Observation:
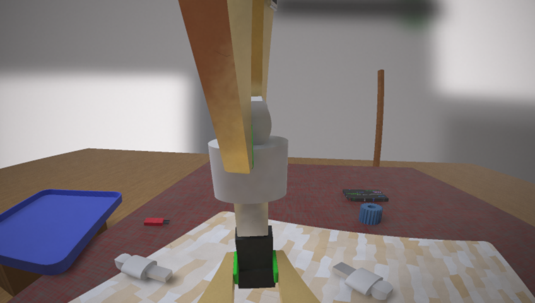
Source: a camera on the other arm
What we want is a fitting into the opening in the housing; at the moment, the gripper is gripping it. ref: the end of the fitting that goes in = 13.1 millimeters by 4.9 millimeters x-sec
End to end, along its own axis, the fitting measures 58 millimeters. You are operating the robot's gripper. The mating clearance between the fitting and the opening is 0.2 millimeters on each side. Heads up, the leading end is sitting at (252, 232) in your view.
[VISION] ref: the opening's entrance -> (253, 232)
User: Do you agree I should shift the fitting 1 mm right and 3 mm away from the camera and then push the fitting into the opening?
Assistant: Yes. It's already straight, so go ahead.

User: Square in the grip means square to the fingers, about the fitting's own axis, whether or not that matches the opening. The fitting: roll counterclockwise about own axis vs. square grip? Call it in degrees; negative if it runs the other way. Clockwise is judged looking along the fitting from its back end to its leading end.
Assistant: 14

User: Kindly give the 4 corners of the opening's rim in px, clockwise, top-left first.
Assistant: (238, 228), (268, 227), (269, 236), (238, 237)

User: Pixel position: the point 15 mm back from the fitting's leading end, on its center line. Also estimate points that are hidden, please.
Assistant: (251, 205)

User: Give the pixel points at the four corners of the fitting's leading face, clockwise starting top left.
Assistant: (238, 229), (266, 227), (267, 235), (238, 236)

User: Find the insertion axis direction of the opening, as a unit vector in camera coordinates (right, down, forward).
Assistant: [0.00, 0.90, 0.44]

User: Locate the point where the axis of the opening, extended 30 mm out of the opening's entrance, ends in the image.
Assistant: (251, 176)

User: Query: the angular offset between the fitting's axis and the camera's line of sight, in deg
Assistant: 45

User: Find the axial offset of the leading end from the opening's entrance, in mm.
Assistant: 3

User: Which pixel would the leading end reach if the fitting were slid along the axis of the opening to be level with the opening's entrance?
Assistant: (252, 237)
